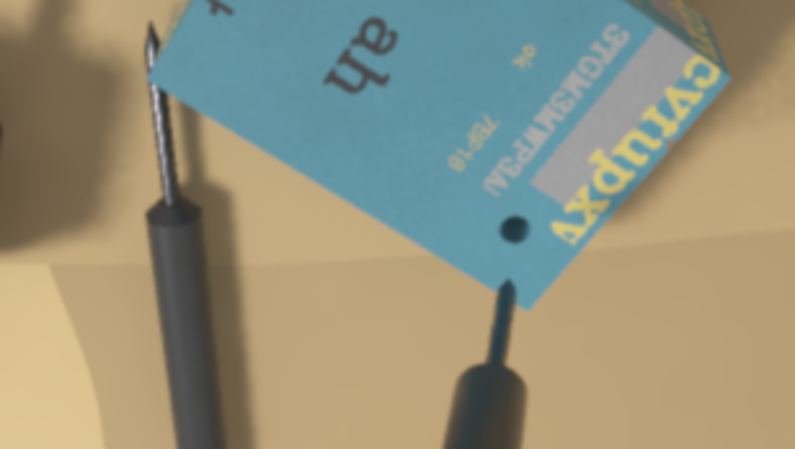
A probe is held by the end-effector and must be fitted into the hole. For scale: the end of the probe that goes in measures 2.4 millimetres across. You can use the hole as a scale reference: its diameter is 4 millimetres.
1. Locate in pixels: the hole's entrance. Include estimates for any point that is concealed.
(515, 229)
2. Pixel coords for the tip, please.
(509, 279)
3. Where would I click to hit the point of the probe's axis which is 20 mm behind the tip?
(496, 360)
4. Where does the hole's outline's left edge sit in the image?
(499, 231)
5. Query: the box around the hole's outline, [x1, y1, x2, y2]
[499, 215, 530, 243]
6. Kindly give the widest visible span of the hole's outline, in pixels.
32 px
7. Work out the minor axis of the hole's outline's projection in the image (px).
28 px
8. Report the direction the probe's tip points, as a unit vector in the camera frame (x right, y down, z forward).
[0.10, -0.49, 0.86]
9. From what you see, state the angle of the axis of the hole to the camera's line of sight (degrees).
29°
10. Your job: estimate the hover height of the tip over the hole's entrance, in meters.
0.0119 m
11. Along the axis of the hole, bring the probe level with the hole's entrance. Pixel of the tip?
(505, 231)
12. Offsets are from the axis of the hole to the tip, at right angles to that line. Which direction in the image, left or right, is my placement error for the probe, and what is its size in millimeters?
Left, 1.2 mm
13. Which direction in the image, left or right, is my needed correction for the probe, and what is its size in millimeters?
Right, 1.2 mm
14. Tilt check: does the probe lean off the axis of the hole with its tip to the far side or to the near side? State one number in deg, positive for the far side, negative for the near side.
6
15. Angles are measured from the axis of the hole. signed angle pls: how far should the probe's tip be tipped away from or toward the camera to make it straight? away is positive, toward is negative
-6°
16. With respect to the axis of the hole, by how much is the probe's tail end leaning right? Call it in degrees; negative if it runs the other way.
-6
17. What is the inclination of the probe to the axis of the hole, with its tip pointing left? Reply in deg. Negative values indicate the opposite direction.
-6
